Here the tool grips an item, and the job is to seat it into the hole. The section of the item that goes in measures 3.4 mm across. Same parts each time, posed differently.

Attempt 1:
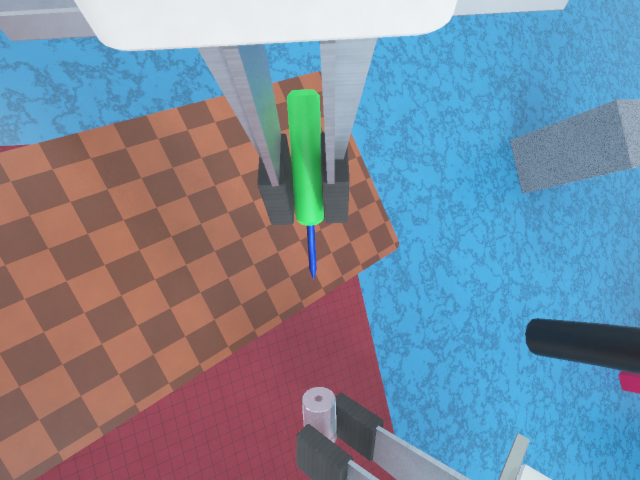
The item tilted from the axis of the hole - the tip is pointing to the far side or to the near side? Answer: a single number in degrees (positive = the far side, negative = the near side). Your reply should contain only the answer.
0.0
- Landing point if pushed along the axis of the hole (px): [320, 396]
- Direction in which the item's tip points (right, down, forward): [0.05, 0.94, 0.35]

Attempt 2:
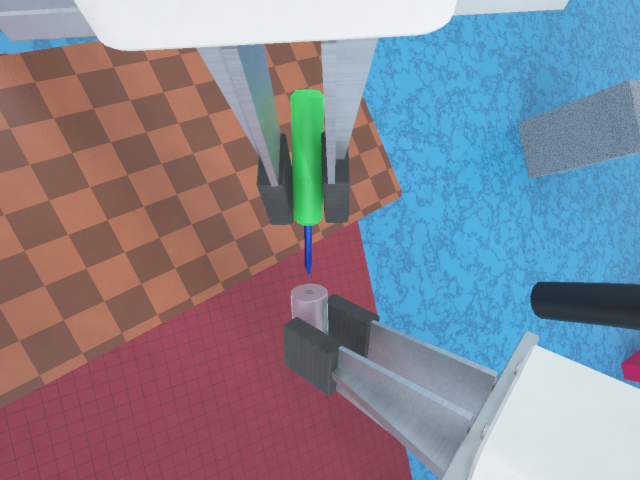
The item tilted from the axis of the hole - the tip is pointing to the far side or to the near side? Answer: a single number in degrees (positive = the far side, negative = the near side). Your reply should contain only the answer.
4.8
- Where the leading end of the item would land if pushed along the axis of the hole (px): [309, 291]
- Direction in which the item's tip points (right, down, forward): [-0.01, 0.90, 0.44]

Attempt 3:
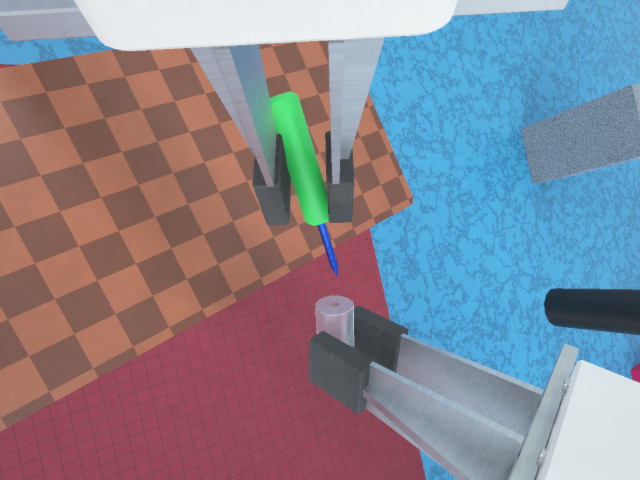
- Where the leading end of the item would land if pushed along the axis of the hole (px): [338, 299]
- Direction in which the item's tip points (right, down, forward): [0.29, 0.90, 0.33]

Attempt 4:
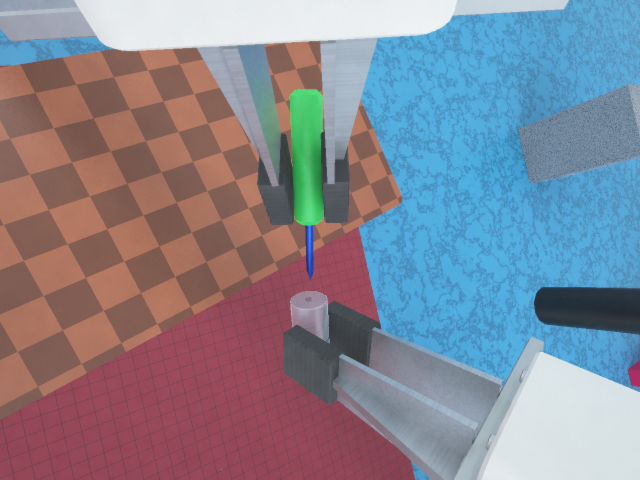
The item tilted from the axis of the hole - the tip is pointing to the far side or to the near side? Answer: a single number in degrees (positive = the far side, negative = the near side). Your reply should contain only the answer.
-0.9
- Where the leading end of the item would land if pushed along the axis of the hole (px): [311, 300]
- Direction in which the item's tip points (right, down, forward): [0.01, 0.94, 0.33]
